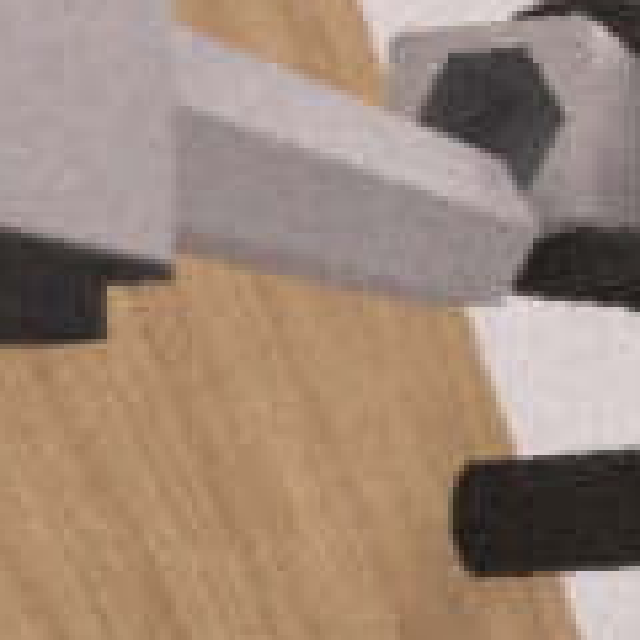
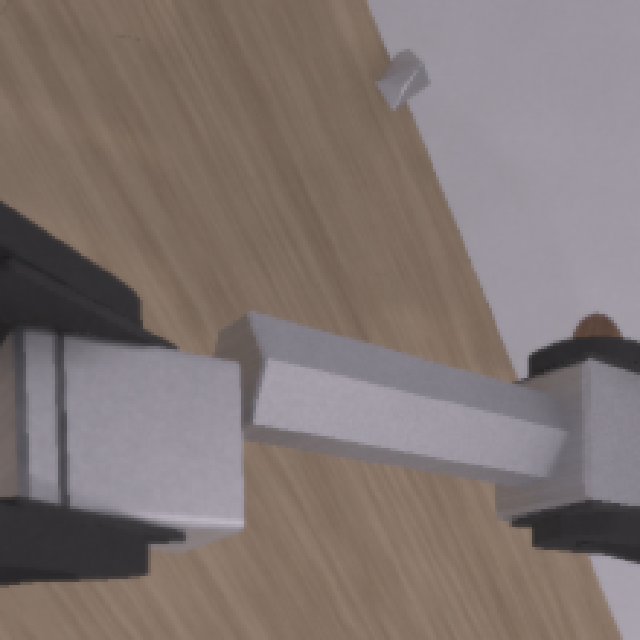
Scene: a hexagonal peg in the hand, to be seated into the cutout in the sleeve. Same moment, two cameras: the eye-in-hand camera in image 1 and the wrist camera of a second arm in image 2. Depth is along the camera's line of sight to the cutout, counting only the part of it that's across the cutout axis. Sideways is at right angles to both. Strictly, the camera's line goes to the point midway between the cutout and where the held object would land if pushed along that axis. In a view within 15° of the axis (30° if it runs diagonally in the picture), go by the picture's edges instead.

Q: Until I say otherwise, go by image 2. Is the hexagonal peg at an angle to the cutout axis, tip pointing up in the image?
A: Yes
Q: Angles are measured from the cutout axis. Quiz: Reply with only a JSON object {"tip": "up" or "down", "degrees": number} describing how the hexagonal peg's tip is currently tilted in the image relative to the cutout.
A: {"tip": "up", "degrees": 2}
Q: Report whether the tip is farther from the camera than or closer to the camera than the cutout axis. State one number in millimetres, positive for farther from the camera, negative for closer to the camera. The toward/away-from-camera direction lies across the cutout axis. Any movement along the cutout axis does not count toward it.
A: 4.0
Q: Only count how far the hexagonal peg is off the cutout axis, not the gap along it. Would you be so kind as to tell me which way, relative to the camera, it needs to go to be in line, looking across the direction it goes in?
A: Toward the camera
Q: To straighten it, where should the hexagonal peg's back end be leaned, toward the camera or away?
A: It should be leaned toward the camera.
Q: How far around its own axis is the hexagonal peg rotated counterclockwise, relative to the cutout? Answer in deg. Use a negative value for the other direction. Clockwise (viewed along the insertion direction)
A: 0
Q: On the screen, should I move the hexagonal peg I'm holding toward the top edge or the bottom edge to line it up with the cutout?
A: bottom
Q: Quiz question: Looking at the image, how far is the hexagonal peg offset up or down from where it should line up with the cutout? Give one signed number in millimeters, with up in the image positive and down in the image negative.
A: +12.2 mm
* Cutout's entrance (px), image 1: [487, 122]
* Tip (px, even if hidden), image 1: [467, 235]
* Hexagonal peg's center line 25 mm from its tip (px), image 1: [330, 192]
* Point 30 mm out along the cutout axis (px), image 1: [350, 51]
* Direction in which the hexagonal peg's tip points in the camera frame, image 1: [0.39, -0.01, 0.92]
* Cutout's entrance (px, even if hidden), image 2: [207, 463]
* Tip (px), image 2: [233, 374]
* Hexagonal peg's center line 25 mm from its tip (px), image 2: [379, 407]
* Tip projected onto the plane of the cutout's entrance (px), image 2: [203, 369]
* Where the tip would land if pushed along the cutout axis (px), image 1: [484, 241]
